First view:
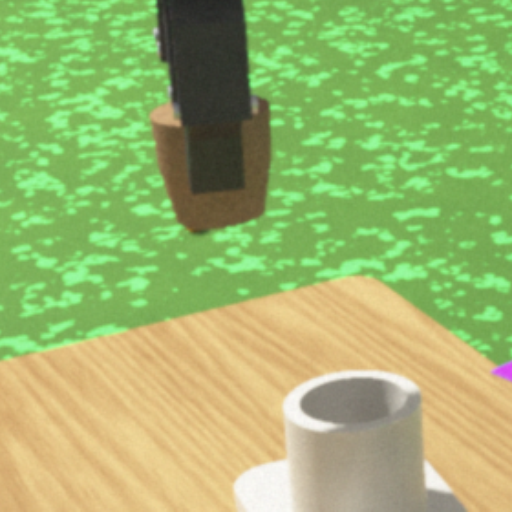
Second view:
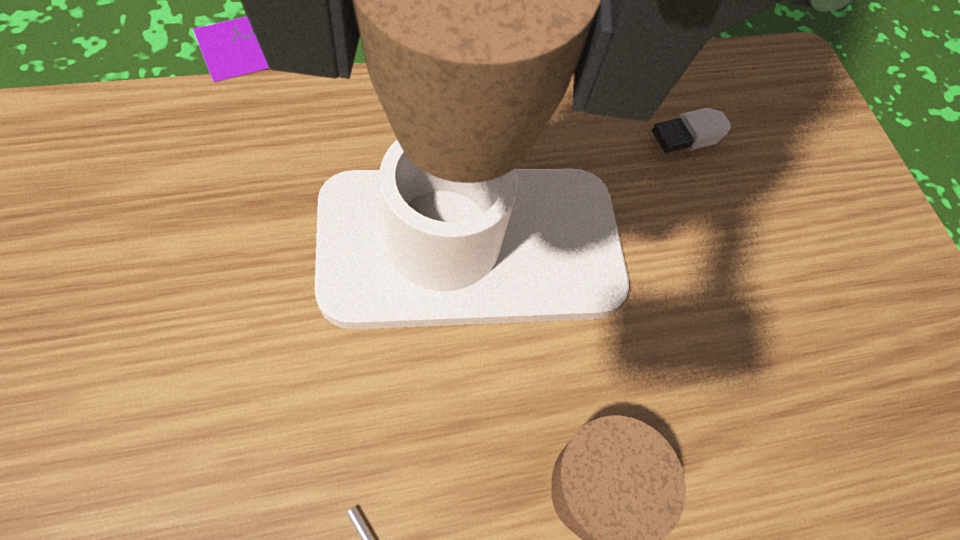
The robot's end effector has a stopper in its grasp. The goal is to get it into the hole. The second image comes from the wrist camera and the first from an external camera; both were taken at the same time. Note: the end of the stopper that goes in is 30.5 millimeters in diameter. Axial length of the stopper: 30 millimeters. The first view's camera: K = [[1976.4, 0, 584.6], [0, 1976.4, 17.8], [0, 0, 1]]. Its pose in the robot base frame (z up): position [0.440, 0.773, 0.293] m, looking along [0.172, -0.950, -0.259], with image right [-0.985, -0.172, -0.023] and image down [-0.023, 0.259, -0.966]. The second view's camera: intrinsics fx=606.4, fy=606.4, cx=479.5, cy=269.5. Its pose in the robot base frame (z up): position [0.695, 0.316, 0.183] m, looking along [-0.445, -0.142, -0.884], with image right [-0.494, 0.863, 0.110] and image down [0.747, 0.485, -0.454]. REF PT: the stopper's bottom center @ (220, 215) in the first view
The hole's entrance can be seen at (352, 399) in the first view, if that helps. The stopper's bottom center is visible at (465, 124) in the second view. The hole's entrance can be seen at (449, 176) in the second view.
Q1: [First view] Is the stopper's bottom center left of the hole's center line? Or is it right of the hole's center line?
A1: left
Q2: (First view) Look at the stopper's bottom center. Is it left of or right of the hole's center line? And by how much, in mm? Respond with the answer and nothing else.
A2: left, 33.3 mm
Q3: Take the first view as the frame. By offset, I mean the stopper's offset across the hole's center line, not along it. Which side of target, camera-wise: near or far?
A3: Near.
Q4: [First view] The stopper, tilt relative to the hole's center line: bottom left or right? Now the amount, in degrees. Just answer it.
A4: right, 1°
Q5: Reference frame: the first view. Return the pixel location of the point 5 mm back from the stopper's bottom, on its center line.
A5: (219, 197)
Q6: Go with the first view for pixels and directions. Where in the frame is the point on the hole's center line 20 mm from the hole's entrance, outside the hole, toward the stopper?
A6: (349, 335)
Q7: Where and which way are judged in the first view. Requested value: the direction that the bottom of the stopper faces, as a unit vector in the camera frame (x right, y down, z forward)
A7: [0.05, 0.97, 0.22]
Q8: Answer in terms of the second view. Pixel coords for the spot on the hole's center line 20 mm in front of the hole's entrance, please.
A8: (454, 130)
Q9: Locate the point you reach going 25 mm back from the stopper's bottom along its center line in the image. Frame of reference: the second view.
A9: (474, 3)
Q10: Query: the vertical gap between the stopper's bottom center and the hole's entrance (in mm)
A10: 61.7 mm
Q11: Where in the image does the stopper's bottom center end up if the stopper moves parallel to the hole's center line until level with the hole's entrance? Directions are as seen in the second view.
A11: (444, 281)
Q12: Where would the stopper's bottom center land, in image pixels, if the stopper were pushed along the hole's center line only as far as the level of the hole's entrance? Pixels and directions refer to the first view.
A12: (236, 419)
